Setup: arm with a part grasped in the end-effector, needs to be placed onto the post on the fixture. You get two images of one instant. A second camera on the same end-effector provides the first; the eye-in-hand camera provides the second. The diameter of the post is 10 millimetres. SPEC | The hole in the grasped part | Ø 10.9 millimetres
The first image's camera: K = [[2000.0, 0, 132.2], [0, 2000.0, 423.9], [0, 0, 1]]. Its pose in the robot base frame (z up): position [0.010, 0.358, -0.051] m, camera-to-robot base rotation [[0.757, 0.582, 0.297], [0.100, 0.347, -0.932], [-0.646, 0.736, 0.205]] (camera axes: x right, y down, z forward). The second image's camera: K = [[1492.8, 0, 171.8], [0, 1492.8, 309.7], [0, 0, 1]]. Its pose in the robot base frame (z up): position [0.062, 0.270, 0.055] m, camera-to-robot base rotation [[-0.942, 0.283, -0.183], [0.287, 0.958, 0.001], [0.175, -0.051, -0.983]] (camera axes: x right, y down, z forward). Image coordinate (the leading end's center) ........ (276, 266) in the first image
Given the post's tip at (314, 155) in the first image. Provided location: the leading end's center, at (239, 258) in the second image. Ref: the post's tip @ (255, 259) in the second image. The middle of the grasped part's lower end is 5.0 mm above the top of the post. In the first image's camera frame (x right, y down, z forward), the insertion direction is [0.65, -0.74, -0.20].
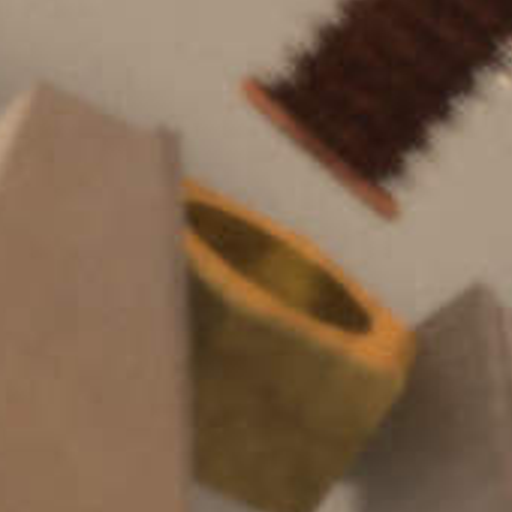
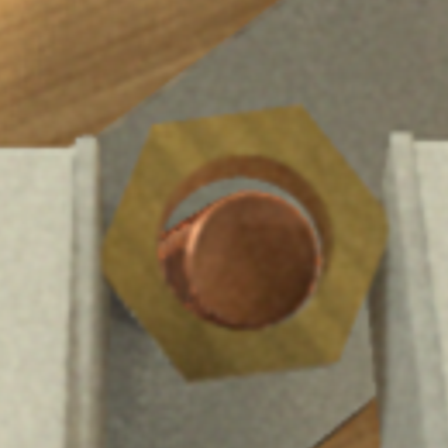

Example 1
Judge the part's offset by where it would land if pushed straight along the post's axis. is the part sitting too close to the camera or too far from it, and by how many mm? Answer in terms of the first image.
too far from the camera, 0.9 mm
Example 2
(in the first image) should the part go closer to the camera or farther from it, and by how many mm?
closer to the camera, 0.9 mm
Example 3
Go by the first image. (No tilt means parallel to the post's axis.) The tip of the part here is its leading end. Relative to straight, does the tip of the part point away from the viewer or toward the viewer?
toward
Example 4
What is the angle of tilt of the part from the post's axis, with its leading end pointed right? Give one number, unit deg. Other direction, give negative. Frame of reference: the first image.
-8
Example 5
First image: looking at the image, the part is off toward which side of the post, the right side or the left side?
the right side
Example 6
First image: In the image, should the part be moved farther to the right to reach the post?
No
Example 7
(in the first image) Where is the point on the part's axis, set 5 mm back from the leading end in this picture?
(220, 352)
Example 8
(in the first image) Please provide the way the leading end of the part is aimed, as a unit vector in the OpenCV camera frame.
[0.52, -0.79, -0.33]
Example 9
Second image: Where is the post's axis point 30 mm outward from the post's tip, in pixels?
(391, 208)
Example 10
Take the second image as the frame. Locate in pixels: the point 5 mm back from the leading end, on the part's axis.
(242, 249)
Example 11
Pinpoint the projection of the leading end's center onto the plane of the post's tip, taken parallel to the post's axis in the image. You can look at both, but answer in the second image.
(224, 264)
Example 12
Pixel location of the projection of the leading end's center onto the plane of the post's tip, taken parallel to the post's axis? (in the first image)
(348, 184)
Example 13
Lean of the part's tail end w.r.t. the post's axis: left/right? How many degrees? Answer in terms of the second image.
left, 11°
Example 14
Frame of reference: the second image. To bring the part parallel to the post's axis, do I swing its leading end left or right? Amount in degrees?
left, 11°
